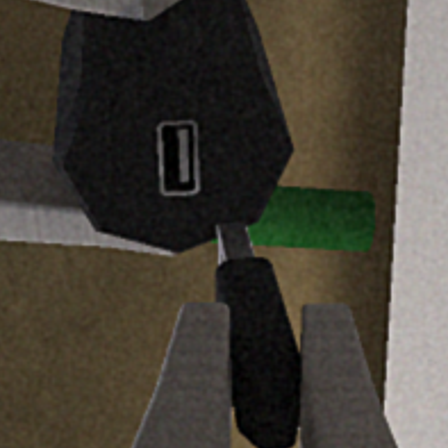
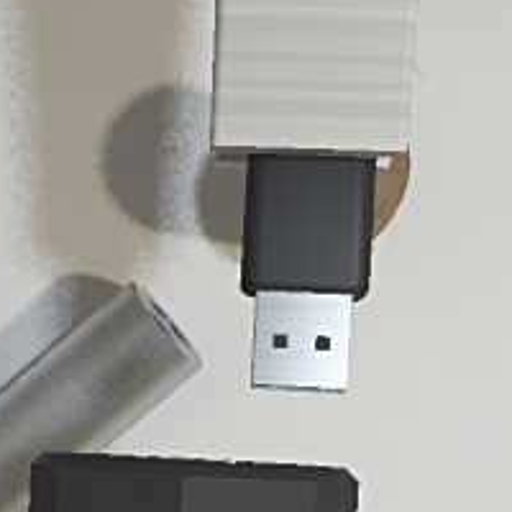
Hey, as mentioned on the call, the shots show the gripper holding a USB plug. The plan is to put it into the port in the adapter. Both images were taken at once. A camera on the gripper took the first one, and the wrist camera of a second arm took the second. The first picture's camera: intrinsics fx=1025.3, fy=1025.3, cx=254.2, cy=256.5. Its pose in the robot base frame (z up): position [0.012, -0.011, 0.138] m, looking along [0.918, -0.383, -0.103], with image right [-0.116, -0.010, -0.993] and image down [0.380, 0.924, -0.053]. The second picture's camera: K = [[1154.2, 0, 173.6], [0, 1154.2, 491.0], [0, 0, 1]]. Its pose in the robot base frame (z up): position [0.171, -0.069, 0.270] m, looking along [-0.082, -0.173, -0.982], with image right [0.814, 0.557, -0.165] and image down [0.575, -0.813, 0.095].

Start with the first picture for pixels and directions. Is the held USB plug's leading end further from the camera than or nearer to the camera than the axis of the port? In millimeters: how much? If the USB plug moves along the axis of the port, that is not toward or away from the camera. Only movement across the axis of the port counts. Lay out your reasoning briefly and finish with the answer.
The first picture: tip at (231, 252), port at (178, 158)
The second picture: tip at (298, 389), port at (191, 459)
Let g be the gap along the axis, d the offset away from the first picture's camera, and s the offset to the right in the first picture
s ≈ 6.3 mm
In the first picture it looks 15.9 mm out along the axis: 0.51 g + 0.86 d - 0.03 s = 15.9
In the second picture it looks 9.4 mm out along the axis: 1.0 g + 0.01 s = 9.4
Solving: g = 9.3 mm, d = 13.2 mm
Final answer: Further, 13.2 mm

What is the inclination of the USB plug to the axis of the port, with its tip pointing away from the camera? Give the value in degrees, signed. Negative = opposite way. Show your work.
Tip at (231, 252)
30 mm back along its center line: (264, 377)
If it were straight, that would be at (253, 378)
The difference has a component of 0.9 px further from the camera
At about 5.28 px/mm, that's 0.9 / 5.28 = 0.2 mm
Its rear end leans asin(0.2 / 30) = 0° that way
Final answer: 0

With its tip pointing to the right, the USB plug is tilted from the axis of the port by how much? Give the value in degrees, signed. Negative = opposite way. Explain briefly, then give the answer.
Tip at (231, 252)
30 mm back along its center line: (264, 377)
If it were straight, that would be at (253, 378)
The difference has a component of 10.9 px to the right
At about 7.21 px/mm, that's 10.9 / 7.21 = 1.5 mm
Its rear end leans asin(1.5 / 30) = 3° that way, so its tip points to the left
Final answer: -3

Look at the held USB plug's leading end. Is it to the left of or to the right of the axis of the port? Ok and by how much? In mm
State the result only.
Right, 6.3 mm
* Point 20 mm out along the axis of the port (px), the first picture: (186, 228)
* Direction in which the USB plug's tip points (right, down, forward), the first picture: [-0.17, -0.58, 0.80]
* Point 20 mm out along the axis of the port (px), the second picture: (200, 291)
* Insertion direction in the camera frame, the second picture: [-0.05, 1.00, 0.04]
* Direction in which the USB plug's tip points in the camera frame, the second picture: [-0.06, 1.00, -0.01]
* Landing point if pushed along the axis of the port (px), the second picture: (293, 464)
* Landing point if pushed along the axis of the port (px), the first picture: (226, 220)
